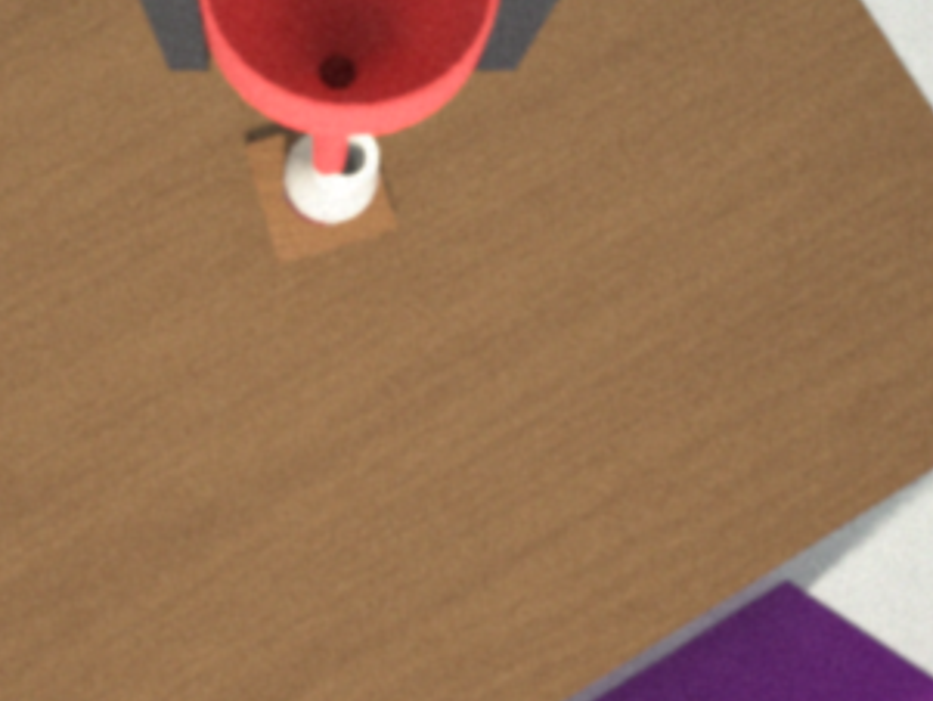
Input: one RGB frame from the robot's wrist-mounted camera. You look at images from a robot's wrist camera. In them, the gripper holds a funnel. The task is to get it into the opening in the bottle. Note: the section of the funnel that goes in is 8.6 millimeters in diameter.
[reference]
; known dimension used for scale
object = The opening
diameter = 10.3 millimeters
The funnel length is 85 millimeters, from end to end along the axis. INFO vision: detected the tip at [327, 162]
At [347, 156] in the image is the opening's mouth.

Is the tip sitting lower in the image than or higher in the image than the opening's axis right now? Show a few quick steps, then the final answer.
Tip at [327, 162], opening at [347, 156]
Gap along the axis ≈ 23.8 mm
Pushed straight in, it lands at [322, 169]
Its miss has a component of 12.8 px down in the image
Scale that way ≈ 4.13 px/mm
Offset = 12.8 / 4.13 = 3.1 mm
Answer: Lower
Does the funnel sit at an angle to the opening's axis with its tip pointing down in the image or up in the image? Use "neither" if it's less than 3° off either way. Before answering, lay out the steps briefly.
Tip at [327, 162]
50 mm back along its center line: [337, 69]
If it were straight, that would be at [342, 140]
The difference has a component of 72.0 px up in the image
At about 5.7 px/mm, that's 72.0 / 5.7 = 12.6 mm
Its rear end leans asin(12.6 / 50) = 15° that way, so its tip points down in the image
Answer: Down
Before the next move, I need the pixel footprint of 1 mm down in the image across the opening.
4.1
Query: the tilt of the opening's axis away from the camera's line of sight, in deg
6°
